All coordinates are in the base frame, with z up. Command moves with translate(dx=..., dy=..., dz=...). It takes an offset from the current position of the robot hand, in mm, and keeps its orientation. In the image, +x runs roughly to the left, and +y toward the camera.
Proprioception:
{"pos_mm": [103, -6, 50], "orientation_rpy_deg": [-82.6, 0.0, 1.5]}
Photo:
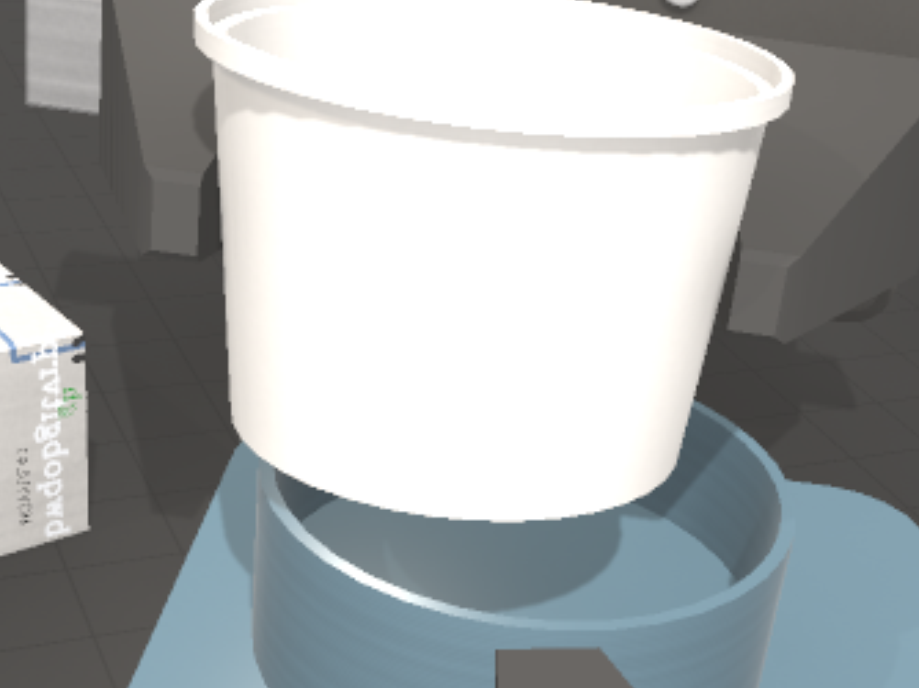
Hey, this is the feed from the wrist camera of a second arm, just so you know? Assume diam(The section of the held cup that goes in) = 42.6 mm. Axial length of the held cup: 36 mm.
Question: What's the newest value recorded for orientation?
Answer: [-82.6, 0.0, 1.5]
